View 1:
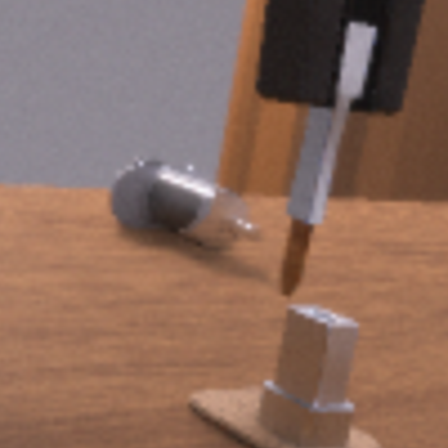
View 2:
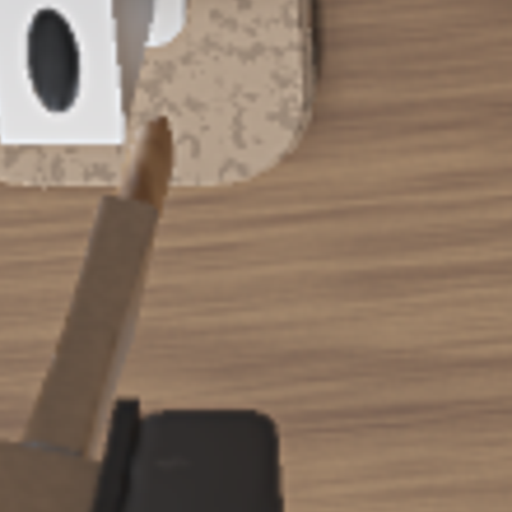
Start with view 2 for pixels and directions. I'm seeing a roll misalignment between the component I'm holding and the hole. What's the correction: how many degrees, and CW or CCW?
14° CCW
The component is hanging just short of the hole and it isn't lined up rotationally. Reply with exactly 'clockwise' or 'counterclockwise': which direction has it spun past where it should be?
clockwise
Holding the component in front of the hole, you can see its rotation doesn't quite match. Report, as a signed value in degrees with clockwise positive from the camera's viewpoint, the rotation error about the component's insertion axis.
+14 degrees
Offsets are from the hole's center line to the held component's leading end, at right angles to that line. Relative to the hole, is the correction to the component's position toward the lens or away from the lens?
Toward the lens
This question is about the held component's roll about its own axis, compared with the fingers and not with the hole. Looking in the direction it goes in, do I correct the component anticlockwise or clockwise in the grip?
anticlockwise
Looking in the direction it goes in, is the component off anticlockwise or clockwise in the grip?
clockwise
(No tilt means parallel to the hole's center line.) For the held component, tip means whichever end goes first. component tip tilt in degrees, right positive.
3
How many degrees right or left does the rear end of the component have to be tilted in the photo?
3° right.
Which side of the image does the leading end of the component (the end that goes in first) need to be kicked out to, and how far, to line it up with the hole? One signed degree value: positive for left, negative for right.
3°
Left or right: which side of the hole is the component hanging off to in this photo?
right
